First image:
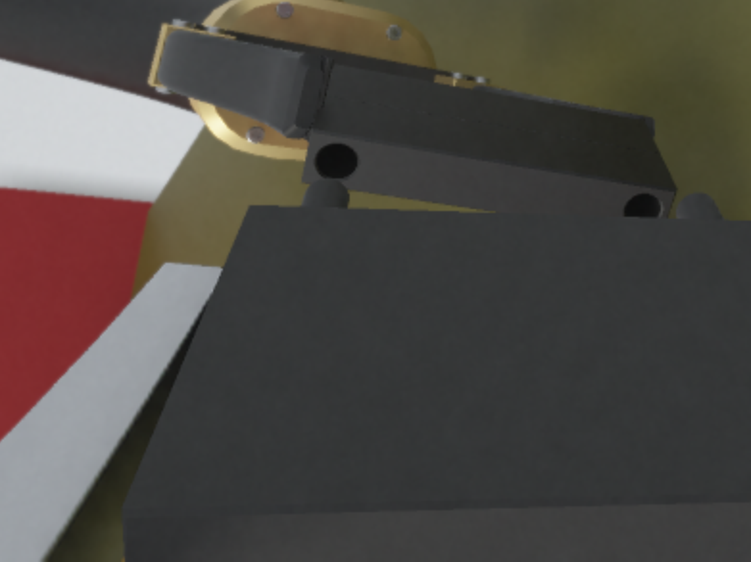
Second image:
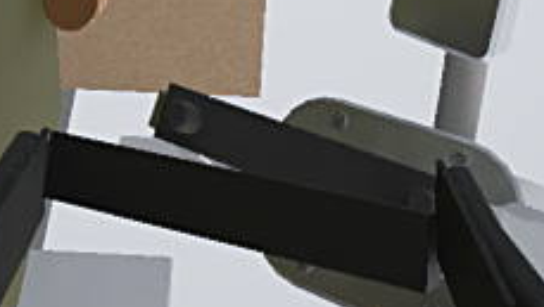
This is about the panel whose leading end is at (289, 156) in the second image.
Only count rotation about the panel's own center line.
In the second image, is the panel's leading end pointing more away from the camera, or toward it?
toward
